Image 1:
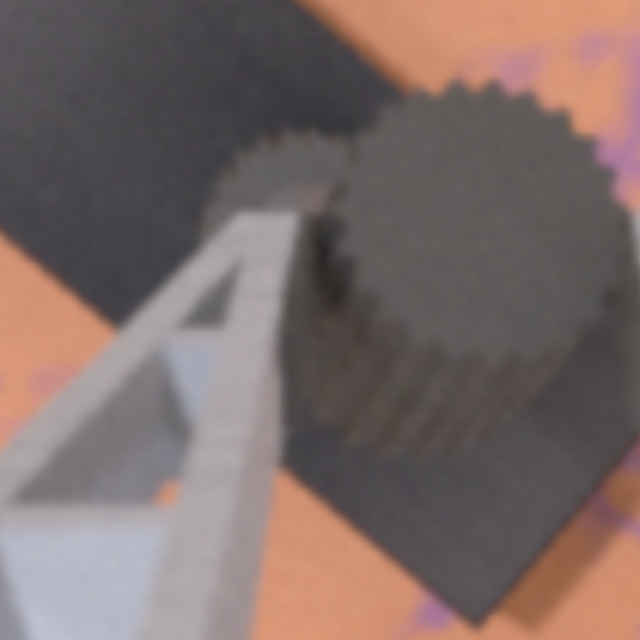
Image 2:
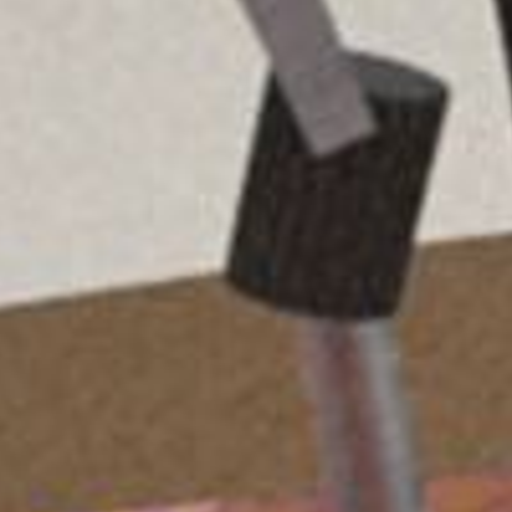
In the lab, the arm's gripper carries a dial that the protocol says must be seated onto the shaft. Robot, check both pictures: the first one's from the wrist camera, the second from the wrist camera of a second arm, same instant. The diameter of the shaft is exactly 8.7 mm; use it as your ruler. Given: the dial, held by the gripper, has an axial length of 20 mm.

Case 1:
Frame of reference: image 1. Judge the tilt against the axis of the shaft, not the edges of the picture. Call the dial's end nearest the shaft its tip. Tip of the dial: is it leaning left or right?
Left.
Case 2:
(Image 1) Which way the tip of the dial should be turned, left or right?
It should be turned to the right.
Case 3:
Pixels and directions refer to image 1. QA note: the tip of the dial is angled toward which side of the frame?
Left
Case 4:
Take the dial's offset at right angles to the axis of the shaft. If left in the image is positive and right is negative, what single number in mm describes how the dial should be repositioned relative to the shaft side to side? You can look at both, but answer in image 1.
+4.6 mm
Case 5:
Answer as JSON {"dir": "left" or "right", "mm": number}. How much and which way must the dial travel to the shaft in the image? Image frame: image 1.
{"dir": "left", "mm": 4.6}
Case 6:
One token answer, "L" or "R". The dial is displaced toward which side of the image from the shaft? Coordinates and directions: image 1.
R
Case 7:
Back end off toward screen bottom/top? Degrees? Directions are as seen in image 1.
Toward screen top, 22°
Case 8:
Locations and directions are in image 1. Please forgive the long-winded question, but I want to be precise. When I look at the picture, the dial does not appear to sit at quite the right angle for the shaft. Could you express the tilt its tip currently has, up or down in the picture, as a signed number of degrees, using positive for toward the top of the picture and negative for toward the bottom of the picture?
-22°
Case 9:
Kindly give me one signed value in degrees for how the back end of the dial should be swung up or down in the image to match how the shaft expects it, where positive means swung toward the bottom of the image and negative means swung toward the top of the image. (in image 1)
+22°
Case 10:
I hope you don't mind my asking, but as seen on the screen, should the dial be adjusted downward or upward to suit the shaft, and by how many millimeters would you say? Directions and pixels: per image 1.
Upward, 2.1 mm
